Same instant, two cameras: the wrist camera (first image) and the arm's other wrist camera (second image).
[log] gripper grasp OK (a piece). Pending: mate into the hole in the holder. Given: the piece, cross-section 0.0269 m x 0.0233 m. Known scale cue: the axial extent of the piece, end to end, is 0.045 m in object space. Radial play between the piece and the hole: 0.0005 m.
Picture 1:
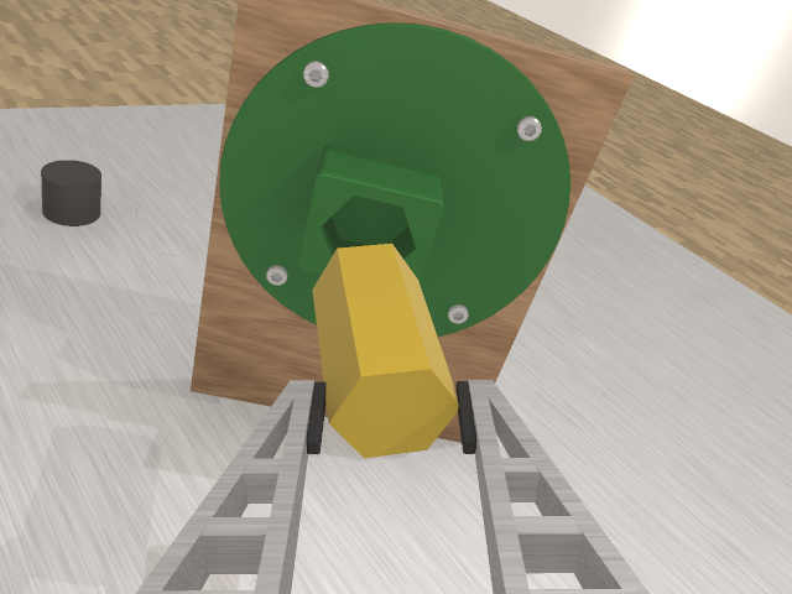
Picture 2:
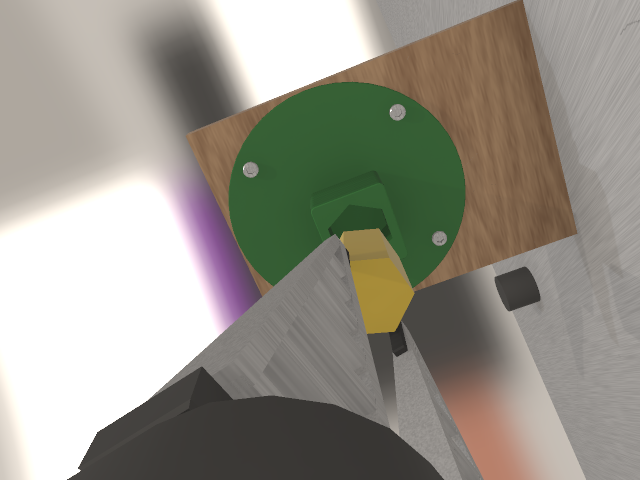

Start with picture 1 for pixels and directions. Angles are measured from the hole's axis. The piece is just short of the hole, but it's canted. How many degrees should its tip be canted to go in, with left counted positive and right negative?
-10.1°

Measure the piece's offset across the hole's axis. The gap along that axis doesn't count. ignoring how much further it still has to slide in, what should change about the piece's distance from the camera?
make it farther

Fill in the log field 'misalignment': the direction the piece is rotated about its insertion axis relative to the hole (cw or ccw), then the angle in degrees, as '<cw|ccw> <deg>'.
ccw 14.5

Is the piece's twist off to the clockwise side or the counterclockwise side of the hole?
counterclockwise

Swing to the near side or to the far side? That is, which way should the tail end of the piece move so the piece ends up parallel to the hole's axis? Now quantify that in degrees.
1.4 degrees to the near side

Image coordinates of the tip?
(365,284)

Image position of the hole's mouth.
(368,238)

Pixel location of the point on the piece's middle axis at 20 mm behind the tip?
(377,335)

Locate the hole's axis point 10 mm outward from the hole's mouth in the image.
(367,256)

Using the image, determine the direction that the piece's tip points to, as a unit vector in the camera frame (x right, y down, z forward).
[-0.16, -0.58, 0.80]

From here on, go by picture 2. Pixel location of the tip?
(363,259)

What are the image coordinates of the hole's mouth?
(360,233)

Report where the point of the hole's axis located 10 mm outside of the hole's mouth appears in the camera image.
(362,242)

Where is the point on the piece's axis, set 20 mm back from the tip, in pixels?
(366,274)

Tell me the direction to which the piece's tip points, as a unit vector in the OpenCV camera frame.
[0.04, -0.20, 0.98]

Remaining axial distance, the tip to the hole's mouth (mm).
26.3 mm

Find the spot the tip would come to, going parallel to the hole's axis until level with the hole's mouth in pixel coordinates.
(357,234)

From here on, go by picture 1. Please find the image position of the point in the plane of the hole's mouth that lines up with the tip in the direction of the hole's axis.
(369,233)
